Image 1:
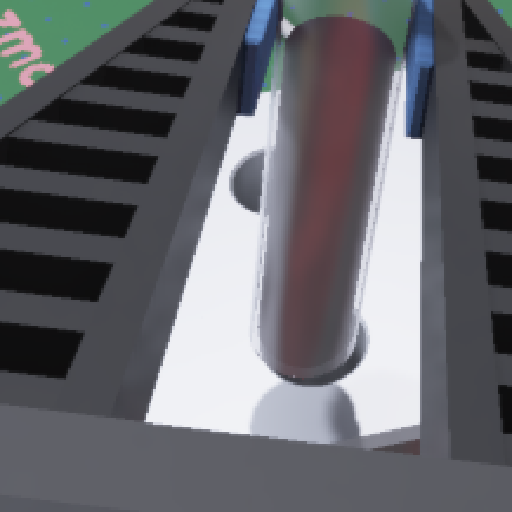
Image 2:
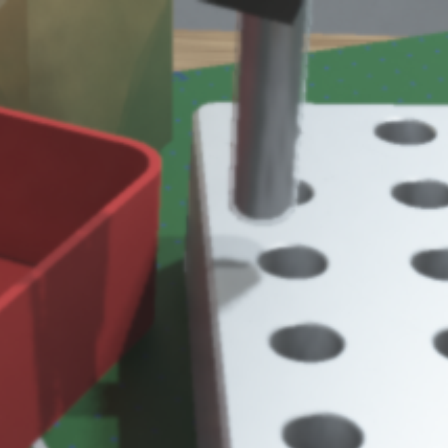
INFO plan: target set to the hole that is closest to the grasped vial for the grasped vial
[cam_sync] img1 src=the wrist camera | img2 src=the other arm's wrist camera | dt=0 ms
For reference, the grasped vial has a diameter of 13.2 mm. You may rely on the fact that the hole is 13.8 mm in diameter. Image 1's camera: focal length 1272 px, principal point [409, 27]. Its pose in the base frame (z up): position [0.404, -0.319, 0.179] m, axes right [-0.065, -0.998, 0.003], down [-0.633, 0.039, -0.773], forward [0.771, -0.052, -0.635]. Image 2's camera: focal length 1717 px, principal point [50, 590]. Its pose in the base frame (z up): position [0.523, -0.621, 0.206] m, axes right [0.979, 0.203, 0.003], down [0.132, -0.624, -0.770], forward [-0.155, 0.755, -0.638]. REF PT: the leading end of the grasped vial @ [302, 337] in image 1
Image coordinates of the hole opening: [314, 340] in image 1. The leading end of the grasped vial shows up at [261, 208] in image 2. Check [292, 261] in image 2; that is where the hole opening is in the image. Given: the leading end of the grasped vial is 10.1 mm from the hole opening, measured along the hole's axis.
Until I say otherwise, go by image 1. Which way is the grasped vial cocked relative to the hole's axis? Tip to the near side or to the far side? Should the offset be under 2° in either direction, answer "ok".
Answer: ok
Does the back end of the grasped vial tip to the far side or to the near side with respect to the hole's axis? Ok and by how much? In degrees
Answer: near side, 1°
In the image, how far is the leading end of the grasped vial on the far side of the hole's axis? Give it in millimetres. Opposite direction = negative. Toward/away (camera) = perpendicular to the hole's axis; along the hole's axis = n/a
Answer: -7
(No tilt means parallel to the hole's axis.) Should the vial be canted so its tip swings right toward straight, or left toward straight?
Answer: Right
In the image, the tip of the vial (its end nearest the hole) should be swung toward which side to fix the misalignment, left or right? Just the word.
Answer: right
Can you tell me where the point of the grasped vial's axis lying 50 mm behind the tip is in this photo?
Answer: [343, 30]
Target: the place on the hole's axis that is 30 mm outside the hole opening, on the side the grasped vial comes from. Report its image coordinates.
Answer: [303, 183]
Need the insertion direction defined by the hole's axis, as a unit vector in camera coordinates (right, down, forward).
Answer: [0.00, 0.77, 0.63]
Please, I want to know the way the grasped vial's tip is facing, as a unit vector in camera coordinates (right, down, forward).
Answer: [-0.14, 0.76, 0.63]
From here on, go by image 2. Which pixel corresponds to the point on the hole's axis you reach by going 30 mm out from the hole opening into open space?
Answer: [307, 118]
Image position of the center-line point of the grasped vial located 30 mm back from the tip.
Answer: [270, 69]
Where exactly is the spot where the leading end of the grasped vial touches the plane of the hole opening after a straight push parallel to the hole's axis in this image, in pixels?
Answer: [257, 254]
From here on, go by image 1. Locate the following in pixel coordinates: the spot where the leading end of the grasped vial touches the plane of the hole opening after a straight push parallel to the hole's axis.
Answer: [306, 385]
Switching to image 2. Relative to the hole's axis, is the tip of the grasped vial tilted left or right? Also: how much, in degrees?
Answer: right, 1°
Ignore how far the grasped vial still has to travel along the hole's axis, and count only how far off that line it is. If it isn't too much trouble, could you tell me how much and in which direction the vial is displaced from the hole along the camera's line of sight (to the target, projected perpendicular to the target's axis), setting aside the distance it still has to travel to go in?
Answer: 2 mm away from the camera
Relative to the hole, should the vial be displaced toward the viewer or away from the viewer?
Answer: Toward the viewer
